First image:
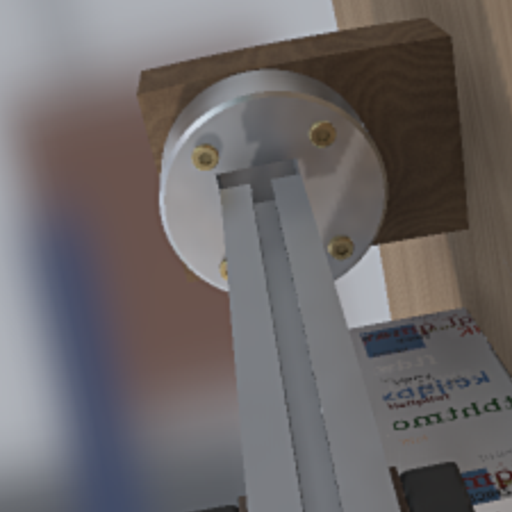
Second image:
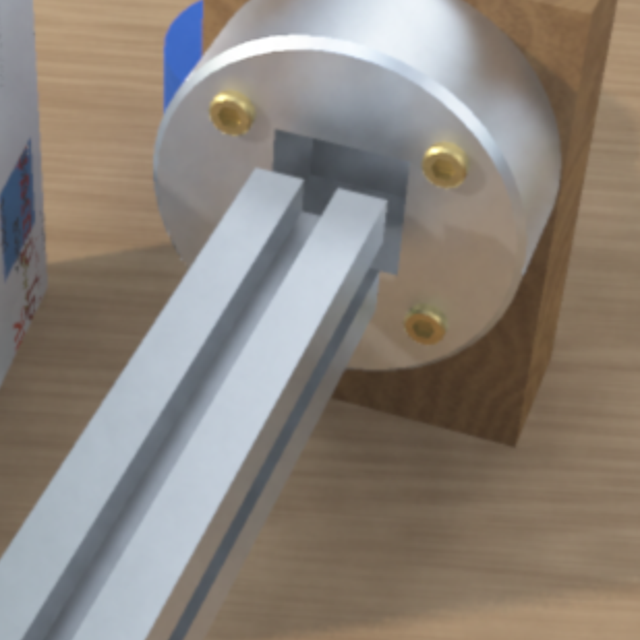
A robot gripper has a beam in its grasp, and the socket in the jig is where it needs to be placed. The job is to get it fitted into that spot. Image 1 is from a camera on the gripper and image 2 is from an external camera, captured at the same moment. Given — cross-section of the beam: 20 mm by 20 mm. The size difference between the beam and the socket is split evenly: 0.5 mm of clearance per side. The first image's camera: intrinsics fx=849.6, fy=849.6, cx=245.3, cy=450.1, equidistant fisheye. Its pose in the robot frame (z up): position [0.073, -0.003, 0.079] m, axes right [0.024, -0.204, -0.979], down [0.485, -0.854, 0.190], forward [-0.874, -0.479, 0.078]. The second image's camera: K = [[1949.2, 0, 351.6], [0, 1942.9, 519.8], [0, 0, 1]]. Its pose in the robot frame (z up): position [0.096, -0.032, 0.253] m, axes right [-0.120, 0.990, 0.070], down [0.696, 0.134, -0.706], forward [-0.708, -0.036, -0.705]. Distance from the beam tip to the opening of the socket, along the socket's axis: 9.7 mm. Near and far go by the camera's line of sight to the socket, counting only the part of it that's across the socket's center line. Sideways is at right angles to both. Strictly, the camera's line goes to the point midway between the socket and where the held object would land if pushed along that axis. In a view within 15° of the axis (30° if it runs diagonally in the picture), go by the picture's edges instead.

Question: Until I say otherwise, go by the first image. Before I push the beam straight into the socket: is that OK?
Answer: Yes. It's lined up and straight, so slide it straight in.
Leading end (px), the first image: (267, 217)
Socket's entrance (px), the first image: (263, 202)
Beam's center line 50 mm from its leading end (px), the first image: (287, 320)
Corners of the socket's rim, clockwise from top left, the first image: (215, 174), (296, 158), (310, 230), (232, 246)
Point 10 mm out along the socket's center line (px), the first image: (267, 218)
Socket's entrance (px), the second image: (337, 203)
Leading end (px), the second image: (316, 240)
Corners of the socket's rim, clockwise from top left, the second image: (274, 128), (410, 161), (397, 275), (268, 242)
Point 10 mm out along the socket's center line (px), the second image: (315, 240)
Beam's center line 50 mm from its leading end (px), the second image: (193, 452)
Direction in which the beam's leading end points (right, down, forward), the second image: [0.31, -0.65, 0.69]
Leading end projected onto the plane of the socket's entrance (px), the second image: (337, 204)
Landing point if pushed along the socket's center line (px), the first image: (264, 202)
